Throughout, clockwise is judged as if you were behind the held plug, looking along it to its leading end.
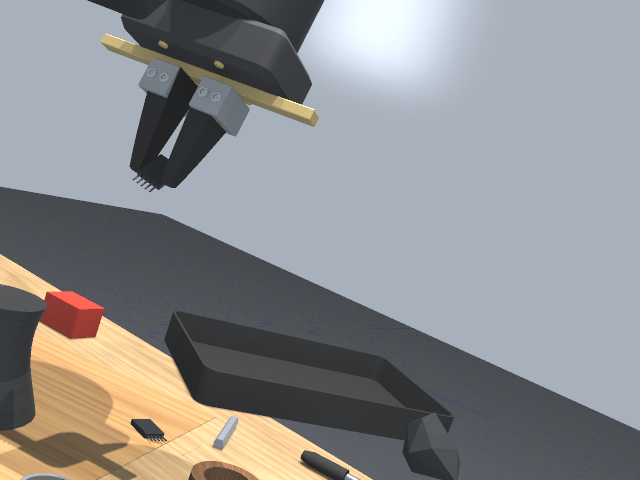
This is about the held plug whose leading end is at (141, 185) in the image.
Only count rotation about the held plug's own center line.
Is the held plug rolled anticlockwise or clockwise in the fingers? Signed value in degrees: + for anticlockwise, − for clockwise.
+20
